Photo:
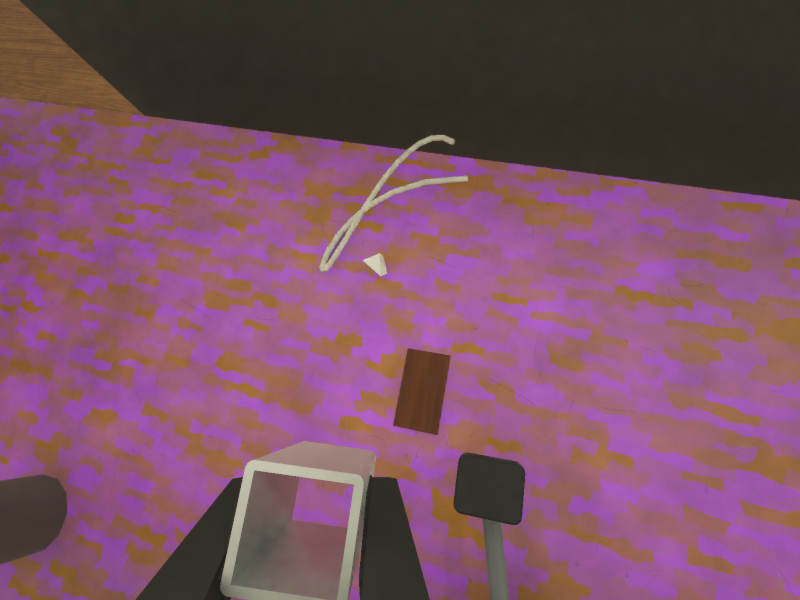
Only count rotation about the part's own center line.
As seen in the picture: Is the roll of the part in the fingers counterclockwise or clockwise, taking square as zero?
Clockwise
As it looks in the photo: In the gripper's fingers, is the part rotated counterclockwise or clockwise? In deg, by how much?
Clockwise, 8 degrees
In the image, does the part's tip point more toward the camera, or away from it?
Away
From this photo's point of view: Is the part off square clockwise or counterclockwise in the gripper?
Clockwise
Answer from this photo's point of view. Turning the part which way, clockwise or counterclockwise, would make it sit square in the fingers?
Counterclockwise
